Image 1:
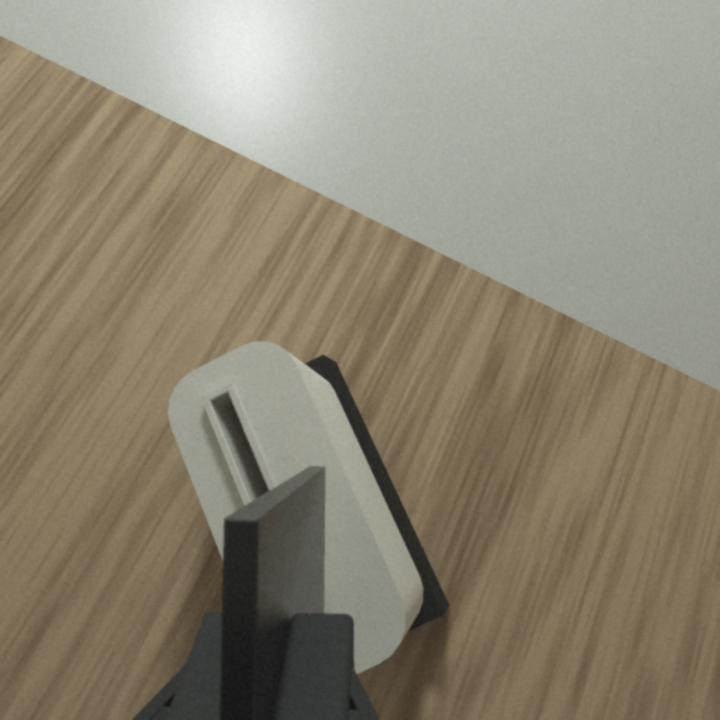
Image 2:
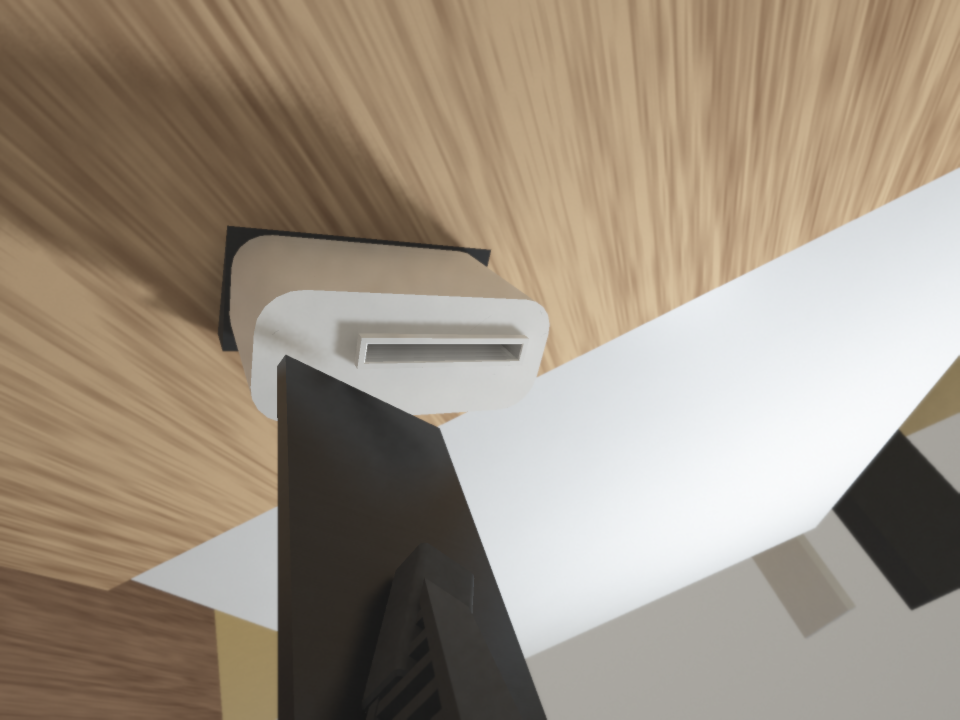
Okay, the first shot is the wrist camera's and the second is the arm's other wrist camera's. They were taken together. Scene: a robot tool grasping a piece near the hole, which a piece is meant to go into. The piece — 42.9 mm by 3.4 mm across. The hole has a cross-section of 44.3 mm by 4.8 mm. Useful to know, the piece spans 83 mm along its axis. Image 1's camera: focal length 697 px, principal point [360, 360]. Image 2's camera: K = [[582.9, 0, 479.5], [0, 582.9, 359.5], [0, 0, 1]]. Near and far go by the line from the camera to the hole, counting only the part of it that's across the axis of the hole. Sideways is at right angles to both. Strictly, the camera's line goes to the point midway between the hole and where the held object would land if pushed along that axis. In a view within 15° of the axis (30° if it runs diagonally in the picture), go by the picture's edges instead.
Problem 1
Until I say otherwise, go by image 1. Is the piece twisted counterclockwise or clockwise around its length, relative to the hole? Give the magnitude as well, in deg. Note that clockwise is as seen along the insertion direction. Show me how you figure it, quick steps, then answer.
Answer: Across its leading end, its midline runs from [308, 568] to [324, 568]
Matched to the hole, that would run from [309, 572] to [323, 565]
So it's rolled about 26° clockwise
Answer: Clockwise, 26°

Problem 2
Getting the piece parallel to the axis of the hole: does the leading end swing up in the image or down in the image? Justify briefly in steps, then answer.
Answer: Leading end at [316, 568]
50 mm back along its center line: [284, 642]
If it were straight, that would be at [233, 602]
The difference has a component of 45.6 px down in the image
At about 7.49 px/mm, that's 45.6 / 7.49 = 6.1 mm
Its tail end leans asin(6.1 / 50) = 7° that way, so its leading end points up in the image
Answer: Down

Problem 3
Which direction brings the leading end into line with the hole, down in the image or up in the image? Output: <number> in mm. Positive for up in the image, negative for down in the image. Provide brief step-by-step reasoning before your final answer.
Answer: Leading end at [316, 568], hole at [253, 481]
Gap along the axis ≈ 8.1 mm
Pushed straight in, it lands at [325, 565]
Its miss has a component of 91.6 px down in the image
Scale that way ≈ 4.51 px/mm
Offset = 91.6 / 4.51 = 20.3 mm
Answer: 20.3

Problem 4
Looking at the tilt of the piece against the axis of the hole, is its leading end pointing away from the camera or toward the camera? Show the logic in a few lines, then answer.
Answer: Leading end at [316, 568]
50 mm back along its center line: [284, 642]
If it were straight, that would be at [233, 602]
The difference has a component of 45.5 px toward the camera
At about 6.82 px/mm, that's 45.5 / 6.82 = 6.7 mm
Its tail end leans asin(6.7 / 50) = 8° that way, so its leading end points away from the camera
Answer: Away

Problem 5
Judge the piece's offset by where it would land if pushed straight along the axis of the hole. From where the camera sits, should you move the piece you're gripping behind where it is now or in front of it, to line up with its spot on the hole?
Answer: Behind

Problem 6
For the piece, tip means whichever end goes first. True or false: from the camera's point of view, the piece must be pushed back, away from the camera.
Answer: True
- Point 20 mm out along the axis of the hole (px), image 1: [221, 479]
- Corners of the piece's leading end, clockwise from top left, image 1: [309, 466], [325, 466], [323, 674], [307, 673]
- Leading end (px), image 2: [364, 399]
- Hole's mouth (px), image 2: [449, 352]
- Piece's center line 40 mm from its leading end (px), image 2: [392, 527]
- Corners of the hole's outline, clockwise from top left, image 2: [367, 344], [522, 344], [518, 360], [365, 362]
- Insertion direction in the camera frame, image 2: [-0.44, -0.44, 0.78]
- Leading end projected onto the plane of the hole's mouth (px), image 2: [355, 382]
